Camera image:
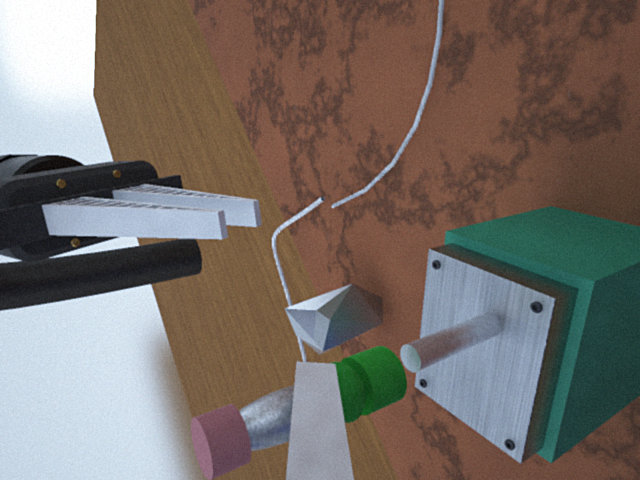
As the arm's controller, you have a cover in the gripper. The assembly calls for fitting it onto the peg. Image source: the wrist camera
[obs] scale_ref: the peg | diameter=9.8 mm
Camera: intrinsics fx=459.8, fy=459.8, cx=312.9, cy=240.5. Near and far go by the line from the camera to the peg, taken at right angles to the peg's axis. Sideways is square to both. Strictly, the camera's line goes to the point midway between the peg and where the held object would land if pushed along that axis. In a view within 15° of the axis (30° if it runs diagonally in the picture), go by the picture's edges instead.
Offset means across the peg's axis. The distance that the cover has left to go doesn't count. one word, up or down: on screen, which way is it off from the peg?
down
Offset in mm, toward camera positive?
-1.6 mm
